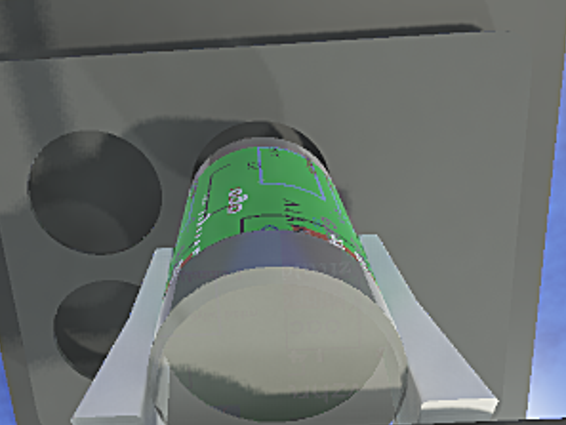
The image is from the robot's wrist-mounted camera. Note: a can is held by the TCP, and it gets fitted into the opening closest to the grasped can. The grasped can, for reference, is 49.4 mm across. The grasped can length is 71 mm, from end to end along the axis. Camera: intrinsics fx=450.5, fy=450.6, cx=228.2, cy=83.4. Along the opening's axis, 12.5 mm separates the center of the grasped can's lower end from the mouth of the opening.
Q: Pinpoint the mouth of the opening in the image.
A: [260, 186]

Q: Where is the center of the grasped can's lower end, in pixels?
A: [261, 203]

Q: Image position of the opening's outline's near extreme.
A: [254, 121]

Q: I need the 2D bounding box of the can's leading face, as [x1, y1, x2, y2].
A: [195, 140, 328, 262]

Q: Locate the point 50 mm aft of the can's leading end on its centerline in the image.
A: [270, 309]

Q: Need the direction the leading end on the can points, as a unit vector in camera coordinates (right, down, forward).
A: [0.03, -0.23, 0.97]

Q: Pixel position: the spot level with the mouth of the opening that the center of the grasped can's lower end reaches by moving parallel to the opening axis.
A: [260, 186]

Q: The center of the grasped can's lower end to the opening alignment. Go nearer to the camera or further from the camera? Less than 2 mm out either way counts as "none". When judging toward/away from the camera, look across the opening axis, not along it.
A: none
